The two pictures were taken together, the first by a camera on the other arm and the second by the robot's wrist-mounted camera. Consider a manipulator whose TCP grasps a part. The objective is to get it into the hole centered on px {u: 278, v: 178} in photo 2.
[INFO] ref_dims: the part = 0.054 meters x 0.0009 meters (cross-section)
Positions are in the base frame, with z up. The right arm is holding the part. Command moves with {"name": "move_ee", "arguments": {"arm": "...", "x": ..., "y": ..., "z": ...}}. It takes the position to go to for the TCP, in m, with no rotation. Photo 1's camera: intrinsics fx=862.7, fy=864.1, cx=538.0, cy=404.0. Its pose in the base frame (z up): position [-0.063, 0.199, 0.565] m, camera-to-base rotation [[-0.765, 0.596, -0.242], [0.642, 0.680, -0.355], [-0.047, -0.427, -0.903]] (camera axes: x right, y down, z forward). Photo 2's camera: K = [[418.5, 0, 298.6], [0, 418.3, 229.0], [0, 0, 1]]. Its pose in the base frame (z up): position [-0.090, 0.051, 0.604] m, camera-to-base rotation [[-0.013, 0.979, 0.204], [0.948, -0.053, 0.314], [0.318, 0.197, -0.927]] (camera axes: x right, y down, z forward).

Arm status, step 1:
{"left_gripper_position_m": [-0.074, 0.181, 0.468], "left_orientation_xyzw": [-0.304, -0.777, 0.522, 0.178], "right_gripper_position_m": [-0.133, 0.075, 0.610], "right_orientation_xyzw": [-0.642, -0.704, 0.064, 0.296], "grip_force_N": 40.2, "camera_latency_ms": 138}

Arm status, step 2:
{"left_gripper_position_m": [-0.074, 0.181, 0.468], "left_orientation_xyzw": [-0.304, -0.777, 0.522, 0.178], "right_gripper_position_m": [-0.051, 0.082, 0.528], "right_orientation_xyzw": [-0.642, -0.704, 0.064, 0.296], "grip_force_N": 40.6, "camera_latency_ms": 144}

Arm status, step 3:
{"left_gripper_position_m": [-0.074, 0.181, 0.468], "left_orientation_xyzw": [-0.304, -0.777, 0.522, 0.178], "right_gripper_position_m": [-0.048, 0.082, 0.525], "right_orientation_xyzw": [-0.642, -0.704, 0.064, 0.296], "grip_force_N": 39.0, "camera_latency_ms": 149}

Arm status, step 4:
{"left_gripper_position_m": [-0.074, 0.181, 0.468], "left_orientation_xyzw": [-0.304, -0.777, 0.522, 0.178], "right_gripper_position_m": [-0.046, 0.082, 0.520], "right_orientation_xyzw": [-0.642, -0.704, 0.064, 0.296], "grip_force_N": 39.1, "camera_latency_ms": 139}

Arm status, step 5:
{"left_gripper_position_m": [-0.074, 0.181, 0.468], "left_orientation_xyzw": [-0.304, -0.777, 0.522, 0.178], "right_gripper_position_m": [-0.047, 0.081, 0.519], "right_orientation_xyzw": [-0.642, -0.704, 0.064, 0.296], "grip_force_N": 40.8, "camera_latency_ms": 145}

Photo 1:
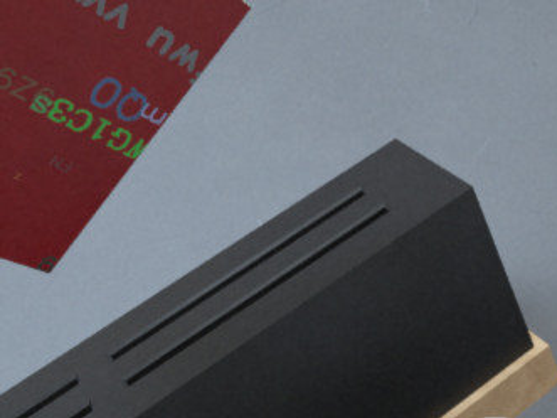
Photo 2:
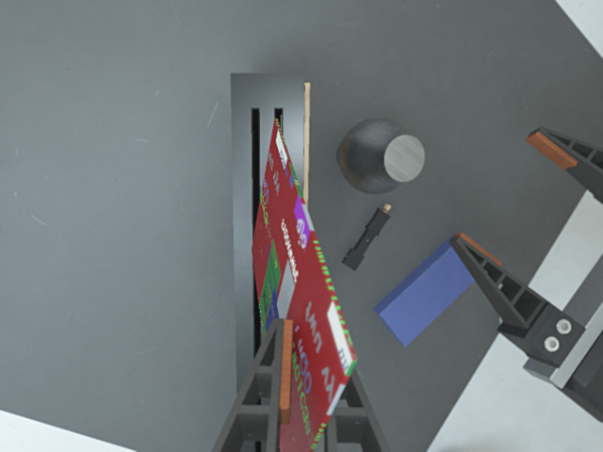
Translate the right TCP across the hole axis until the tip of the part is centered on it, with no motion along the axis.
{"name": "move_ee", "arguments": {"arm": "right", "x": -0.049, "y": 0.084, "z": 0.520}}
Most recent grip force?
40.8 N
